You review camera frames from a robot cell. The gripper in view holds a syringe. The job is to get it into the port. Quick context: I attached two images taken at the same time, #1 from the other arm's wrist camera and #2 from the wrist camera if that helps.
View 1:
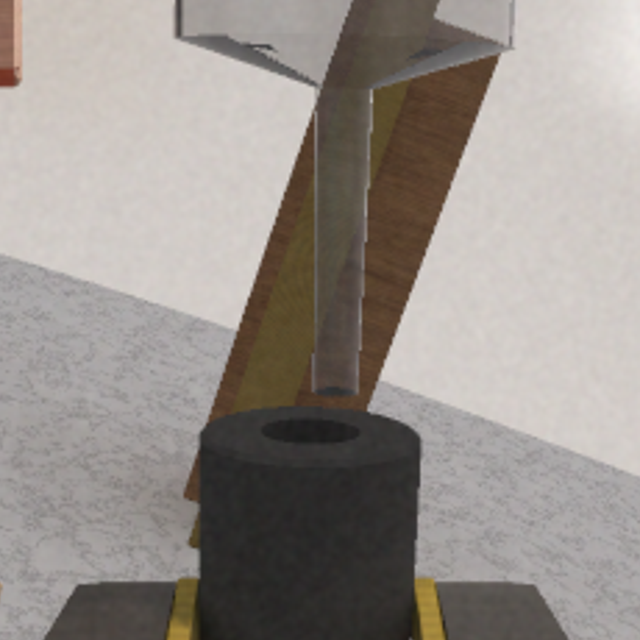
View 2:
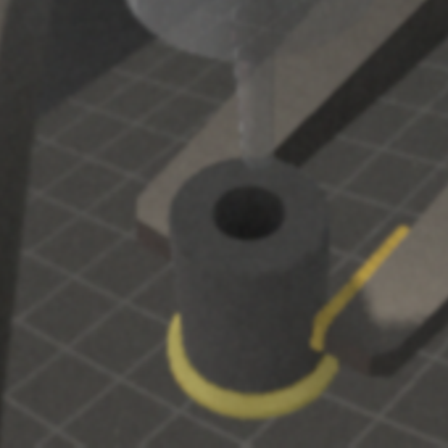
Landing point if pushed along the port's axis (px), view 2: [258, 182]
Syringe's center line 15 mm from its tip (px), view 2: [253, 41]
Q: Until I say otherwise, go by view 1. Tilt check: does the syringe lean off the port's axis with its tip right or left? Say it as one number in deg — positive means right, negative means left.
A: 0
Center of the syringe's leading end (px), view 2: [257, 157]
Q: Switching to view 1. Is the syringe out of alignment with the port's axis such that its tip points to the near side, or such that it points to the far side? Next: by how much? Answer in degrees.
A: 0°
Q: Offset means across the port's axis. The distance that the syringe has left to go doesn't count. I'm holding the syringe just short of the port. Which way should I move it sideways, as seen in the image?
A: Left.
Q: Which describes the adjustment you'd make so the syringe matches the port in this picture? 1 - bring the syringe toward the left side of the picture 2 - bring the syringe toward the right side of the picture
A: 1
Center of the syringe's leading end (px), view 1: [335, 392]
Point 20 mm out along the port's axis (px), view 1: [317, 136]
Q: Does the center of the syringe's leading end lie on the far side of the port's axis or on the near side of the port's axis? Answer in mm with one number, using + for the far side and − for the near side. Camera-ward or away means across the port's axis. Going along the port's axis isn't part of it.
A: -3.6
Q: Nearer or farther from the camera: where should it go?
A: farther
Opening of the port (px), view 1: [310, 431]
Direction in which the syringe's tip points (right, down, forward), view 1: [-0.02, 0.92, 0.40]
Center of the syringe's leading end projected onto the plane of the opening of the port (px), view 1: [333, 445]
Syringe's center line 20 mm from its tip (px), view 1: [344, 82]
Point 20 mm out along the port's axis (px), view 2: [242, 60]
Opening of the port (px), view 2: [248, 212]
